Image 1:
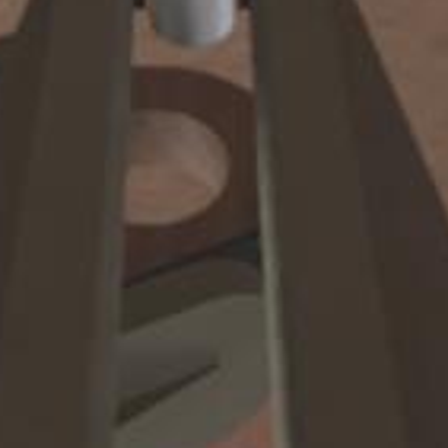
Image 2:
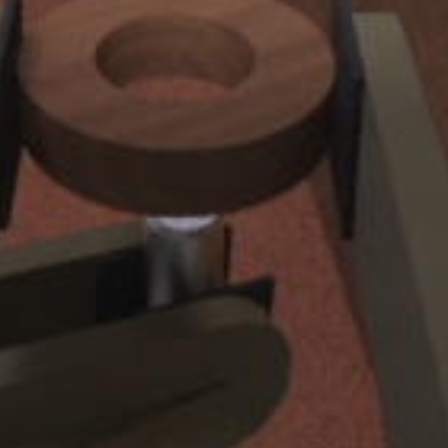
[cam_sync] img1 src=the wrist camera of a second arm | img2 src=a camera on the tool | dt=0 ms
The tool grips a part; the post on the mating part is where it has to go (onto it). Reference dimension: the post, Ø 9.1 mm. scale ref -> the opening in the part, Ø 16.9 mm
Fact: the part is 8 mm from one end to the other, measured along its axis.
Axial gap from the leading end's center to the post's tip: 0.016 m
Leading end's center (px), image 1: (151, 164)
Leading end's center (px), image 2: (174, 120)
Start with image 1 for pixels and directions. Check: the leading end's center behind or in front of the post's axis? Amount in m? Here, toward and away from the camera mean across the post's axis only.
0.003 m in front
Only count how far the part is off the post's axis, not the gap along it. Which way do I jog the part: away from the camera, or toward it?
away
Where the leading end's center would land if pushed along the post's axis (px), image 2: (174, 239)
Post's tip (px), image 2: (184, 208)
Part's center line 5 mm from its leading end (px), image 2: (174, 80)
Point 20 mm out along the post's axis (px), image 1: (191, 171)
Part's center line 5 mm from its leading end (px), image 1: (152, 200)
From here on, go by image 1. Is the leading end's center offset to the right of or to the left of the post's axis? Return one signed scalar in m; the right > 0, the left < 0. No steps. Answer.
-0.004
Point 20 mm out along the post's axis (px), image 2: (185, 58)
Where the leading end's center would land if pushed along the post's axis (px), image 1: (149, 45)
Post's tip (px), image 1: (190, 24)
